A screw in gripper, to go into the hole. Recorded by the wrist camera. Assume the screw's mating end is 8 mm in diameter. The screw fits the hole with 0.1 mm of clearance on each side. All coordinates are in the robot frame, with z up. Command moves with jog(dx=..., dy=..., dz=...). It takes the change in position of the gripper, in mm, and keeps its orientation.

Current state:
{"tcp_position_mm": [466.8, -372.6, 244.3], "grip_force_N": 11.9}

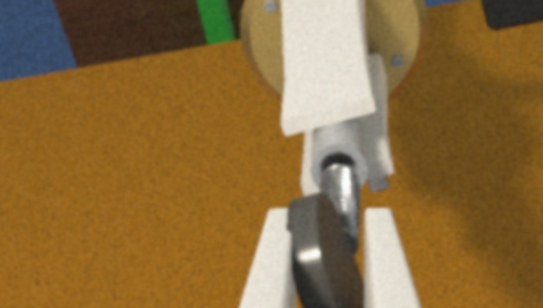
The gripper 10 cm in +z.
jog(dx=0.0, dy=0.0, dz=100.0)
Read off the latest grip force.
11.9 N
